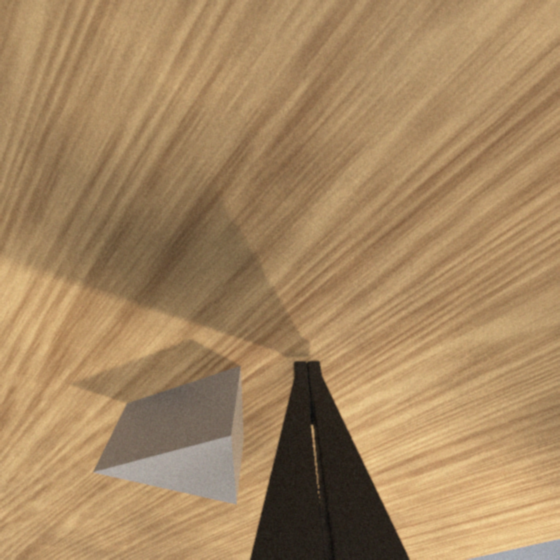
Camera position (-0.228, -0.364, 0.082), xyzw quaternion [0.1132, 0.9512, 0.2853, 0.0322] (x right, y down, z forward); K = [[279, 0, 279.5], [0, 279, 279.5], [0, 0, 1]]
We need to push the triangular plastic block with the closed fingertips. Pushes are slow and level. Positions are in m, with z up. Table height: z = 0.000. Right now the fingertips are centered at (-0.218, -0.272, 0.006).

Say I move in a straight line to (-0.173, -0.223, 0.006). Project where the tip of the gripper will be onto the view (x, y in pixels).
(238, 440)

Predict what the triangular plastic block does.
It slides, and turns clockwise by about 15° (seen from above).
